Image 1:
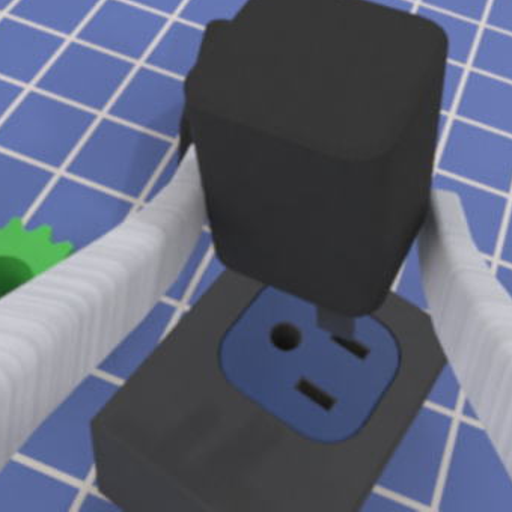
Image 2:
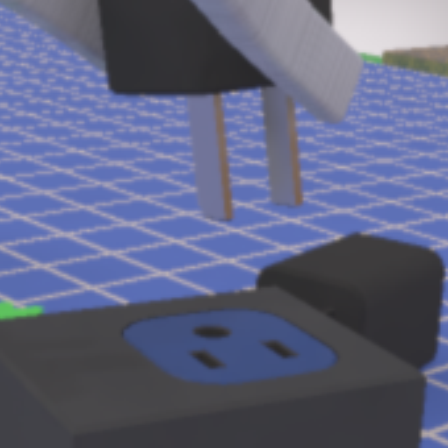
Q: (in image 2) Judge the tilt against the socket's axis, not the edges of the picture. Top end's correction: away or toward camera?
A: toward

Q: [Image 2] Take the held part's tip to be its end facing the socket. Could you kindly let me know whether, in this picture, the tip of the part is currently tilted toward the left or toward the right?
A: The tip is tilted toward the right.

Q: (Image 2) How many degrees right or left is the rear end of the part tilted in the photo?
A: 8° left.

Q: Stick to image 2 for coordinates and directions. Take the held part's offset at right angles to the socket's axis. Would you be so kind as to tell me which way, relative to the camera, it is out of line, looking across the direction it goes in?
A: Away from the camera

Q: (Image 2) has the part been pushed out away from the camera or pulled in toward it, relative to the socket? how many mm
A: pushed out away from the camera, 1.1 mm
